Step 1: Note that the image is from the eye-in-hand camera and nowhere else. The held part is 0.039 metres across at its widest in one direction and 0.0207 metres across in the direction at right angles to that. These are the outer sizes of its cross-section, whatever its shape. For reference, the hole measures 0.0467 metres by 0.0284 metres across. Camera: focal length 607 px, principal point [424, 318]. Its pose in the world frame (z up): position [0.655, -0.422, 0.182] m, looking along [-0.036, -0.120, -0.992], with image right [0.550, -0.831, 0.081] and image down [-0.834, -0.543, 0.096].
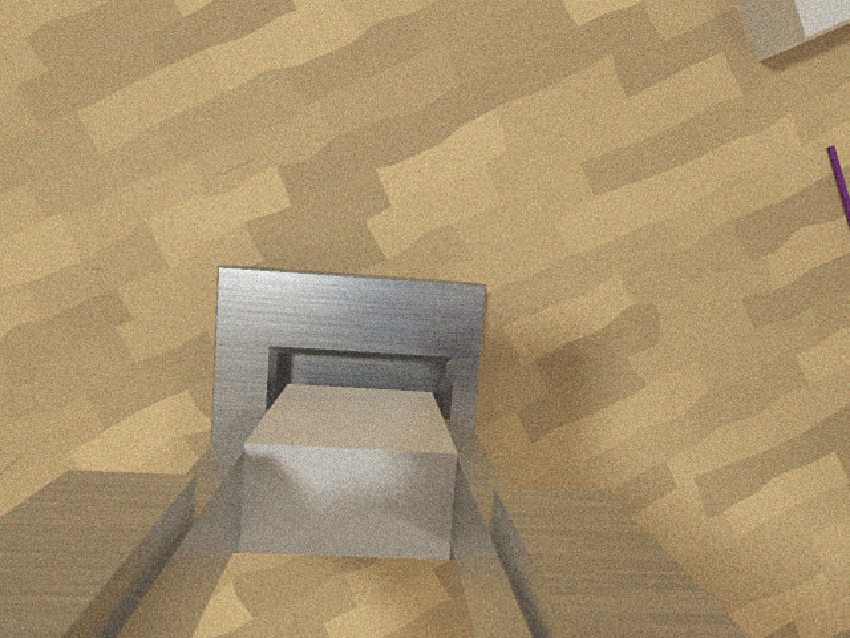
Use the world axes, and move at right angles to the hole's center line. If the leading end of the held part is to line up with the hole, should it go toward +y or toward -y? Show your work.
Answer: Move to the right ≈ 0.3 mm, along [0.55, -0.83, 0.00]
Move toward the bottom of the picture ≈ -3.9 mm, along [-0.83, -0.55, 0.00]
y: 0.3 × -0.83 + -3.9 × -0.55 = 1.9 mm
Answer: +y
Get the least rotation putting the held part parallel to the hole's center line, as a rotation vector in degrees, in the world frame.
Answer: [0, 0, 0]
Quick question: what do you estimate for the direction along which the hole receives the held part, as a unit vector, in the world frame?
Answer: [0.00, 0.00, -1.00]
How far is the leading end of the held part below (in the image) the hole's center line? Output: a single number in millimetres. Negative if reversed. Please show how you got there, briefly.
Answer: Leading end at [358, 425], hole at [359, 409]
Gap along the axis ≈ 2.0 mm
Pushed straight in, it lands at [358, 423]
Its miss has a component of 13.8 px toward the bottom of the picture
Scale that way ≈ 3.55 px/mm
Offset = 13.8 / 3.55 = 3.9 mm
Answer: 3.9
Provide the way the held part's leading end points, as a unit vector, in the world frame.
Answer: [0.00, 0.00, -1.00]
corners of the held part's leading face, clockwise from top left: [287, 384], [431, 392], [426, 465], [283, 458]
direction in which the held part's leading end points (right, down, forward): [-0.08, -0.09, 0.99]
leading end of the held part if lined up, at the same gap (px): [359, 411]
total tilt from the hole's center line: 0°
